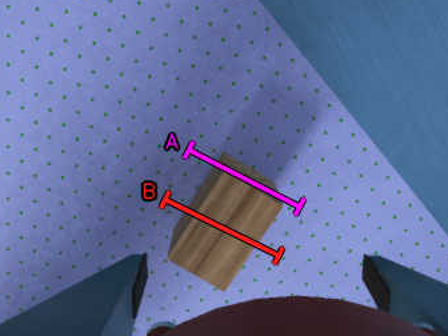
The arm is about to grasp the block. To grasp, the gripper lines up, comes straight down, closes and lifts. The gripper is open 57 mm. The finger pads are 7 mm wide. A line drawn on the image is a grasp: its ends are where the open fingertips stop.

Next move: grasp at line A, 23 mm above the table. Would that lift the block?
Yes.
